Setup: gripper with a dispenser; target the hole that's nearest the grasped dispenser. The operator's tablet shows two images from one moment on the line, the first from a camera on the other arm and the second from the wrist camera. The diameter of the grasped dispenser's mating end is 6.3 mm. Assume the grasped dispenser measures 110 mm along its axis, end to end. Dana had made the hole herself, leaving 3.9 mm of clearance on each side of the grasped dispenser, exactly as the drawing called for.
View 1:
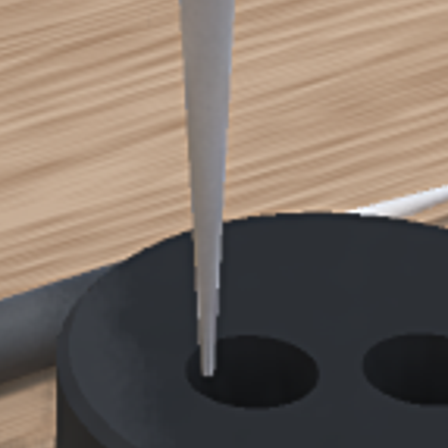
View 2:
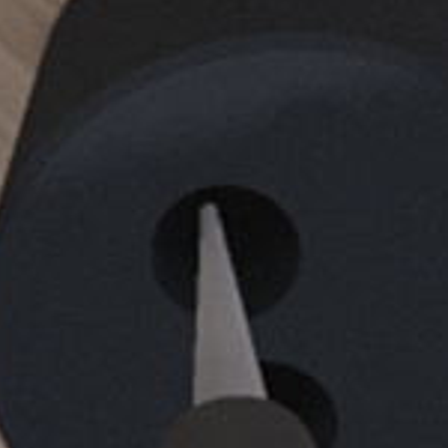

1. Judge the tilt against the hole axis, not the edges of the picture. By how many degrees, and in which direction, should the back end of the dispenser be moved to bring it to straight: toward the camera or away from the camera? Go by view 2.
3°, away from the camera

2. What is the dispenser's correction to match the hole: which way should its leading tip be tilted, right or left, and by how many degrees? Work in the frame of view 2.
Right, 3 degrees

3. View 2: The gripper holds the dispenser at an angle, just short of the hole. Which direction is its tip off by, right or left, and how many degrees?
Left, 3 degrees

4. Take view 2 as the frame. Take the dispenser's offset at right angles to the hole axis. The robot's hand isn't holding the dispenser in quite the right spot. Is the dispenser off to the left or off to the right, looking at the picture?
It's off to the left.

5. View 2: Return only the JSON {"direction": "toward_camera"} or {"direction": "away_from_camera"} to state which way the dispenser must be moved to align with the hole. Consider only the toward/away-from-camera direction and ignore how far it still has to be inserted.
{"direction": "away_from_camera"}
